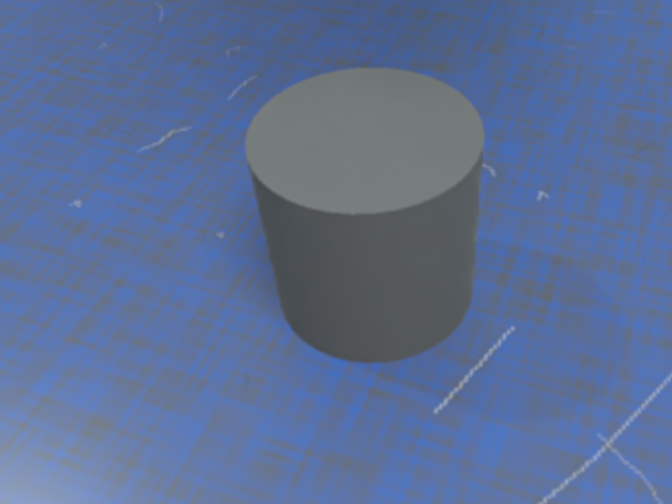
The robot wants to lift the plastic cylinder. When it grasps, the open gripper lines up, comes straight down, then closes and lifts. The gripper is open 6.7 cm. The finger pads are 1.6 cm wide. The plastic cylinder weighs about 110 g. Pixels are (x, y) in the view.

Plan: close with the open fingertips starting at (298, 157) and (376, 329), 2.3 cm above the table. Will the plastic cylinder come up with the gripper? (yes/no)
yes
